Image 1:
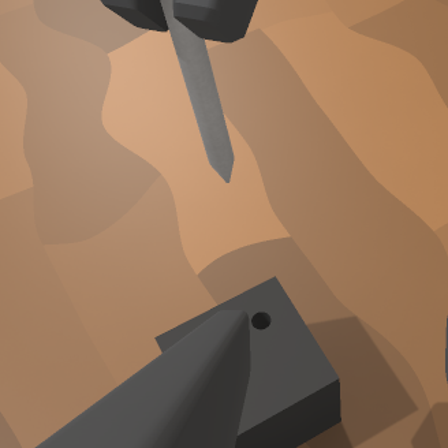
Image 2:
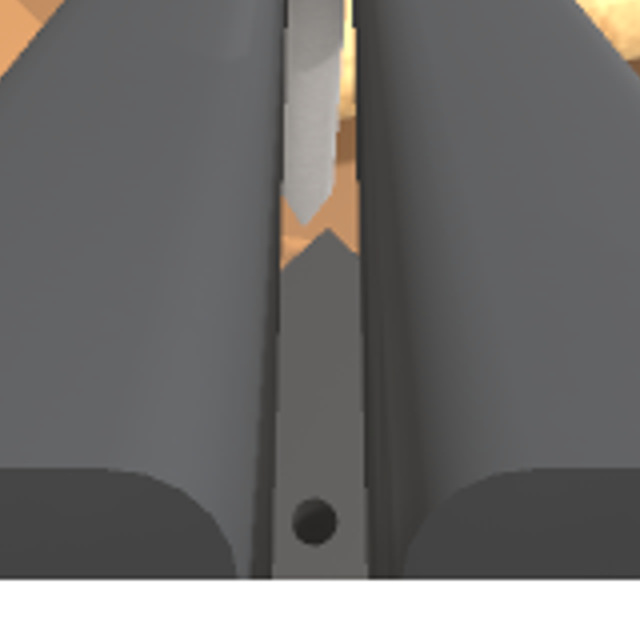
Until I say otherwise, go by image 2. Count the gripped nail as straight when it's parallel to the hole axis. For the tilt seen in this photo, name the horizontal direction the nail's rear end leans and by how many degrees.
Right, 2°
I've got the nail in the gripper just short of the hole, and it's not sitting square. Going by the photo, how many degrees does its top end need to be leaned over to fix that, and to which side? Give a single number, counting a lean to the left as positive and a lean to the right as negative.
2°
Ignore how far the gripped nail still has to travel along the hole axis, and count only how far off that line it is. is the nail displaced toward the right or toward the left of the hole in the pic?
toward the left
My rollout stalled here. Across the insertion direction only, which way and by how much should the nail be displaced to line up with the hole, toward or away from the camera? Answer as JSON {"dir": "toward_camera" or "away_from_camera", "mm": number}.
{"dir": "toward_camera", "mm": 3}
